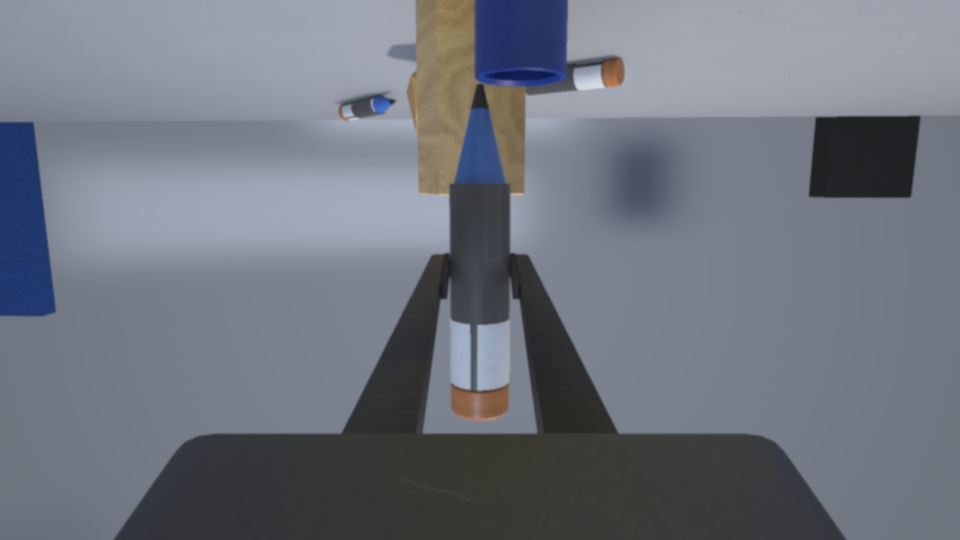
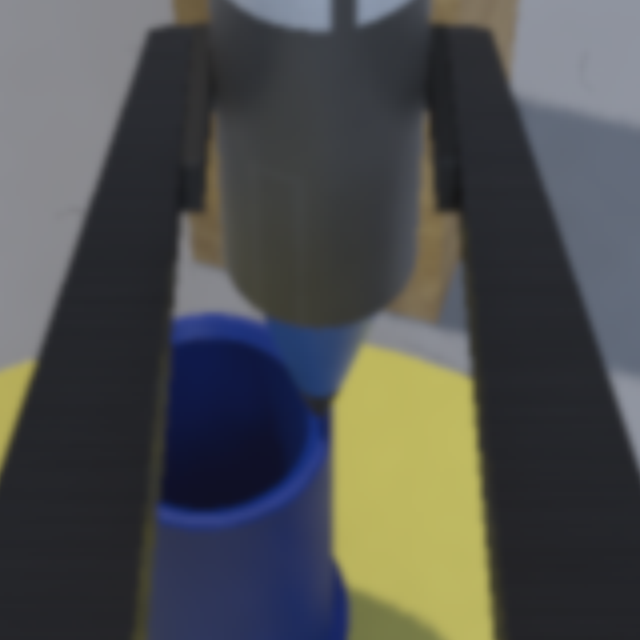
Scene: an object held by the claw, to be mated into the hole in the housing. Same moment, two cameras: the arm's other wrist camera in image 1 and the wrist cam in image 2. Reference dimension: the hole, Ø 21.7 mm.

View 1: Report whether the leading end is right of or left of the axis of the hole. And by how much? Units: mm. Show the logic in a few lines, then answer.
Leading end at (479, 84), hole at (520, 78)
Gap along the axis ≈ 1.7 mm
Pushed straight in, it lands at (479, 78)
Its miss has a component of 40.3 px left
Scale that way ≈ 3.41 px/mm
Offset = 40.3 / 3.41 = 11.8 mm
=> 11.8 mm left
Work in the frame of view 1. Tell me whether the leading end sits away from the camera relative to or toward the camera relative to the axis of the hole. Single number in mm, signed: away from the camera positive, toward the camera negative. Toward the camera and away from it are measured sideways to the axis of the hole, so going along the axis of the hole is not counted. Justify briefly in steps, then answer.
View 1: leading end at (479, 84), hole at (520, 78)
View 2: leading end at (320, 410), hole at (208, 415)
Let g be the gap along the axis, d the offset away from view 1's camera, and s the offset to the right in view 1
s ≈ -11.8 mm
In view 1 it looks 1.4 mm out along the axis: 0.98 g + 0.18 d + 0.01 s = 1.4
In view 2 it looks -0.5 mm out along the axis: 0.53 g + 0.84 d + 0.05 s = -0.5
Solving: g = 1.7 mm, d = -1.0 mm
=> -1.0
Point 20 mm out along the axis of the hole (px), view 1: (519, 148)
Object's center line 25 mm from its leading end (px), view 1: (479, 170)
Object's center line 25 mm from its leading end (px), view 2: (320, 271)
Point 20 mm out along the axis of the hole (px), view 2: (200, 306)
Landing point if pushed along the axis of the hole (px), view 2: (320, 419)
